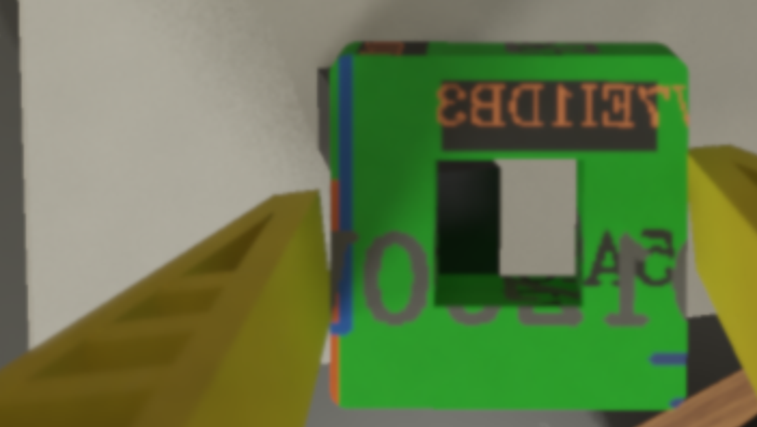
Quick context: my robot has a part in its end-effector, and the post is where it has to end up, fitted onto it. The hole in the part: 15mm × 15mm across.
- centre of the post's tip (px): [447, 227]
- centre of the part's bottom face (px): [505, 206]
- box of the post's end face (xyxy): [391, 167, 501, 288]
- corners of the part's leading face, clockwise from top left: [340, 40], [673, 41], [670, 370], [340, 369]
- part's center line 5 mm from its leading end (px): [507, 220]
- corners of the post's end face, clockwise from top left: [391, 176], [501, 167], [500, 276], [391, 288]
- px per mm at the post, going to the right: 8.7
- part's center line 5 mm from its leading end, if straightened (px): [520, 222]
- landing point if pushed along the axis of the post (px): [490, 189]

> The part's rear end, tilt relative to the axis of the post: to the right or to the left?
left

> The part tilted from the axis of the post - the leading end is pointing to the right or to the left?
right

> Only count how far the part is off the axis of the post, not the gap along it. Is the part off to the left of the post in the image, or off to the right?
It's off to the right.

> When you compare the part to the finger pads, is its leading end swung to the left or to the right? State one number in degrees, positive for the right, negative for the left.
0.0

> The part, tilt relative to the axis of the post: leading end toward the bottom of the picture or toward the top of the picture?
down

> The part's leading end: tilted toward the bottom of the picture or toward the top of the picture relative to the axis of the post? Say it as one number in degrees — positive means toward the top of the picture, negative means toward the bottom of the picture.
-3.0

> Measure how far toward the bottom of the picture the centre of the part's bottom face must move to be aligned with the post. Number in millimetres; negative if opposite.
3.9

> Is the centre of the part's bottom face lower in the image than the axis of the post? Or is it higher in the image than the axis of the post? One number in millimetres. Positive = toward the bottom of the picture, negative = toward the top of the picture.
-3.9

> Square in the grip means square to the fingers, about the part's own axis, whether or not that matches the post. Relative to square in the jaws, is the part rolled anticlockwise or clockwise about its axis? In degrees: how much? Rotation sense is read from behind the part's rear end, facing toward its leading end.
6.6° clockwise
